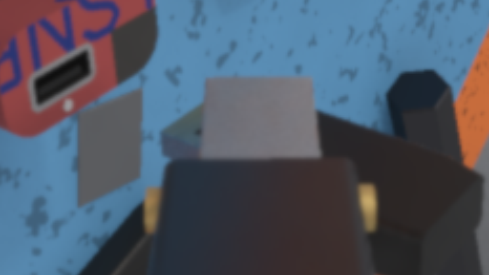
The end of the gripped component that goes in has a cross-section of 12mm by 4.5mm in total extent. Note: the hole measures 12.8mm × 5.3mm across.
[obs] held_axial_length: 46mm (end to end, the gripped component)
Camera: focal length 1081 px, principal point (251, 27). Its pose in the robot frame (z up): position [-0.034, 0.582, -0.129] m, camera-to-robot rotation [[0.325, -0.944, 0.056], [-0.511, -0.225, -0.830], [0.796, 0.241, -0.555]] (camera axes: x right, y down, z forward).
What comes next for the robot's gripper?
It's lined up and straight, so slide it straight in.
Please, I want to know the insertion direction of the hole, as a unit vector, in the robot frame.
[0.00, 0.00, -1.00]
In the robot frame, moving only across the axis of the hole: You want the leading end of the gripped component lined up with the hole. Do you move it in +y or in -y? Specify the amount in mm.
0.2 mm +y
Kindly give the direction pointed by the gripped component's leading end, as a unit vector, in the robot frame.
[0.00, -0.01, -1.00]
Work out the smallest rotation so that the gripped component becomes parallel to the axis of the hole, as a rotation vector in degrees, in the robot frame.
[0, 0, 0]
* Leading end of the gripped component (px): (185, 125)
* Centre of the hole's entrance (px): (62, 77)
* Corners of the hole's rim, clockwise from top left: (32, 79), (87, 47), (91, 74), (36, 107)
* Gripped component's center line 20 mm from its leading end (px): (291, 166)
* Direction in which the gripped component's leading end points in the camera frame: [-0.79, -0.24, 0.56]
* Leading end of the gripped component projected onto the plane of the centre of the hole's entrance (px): (63, 78)
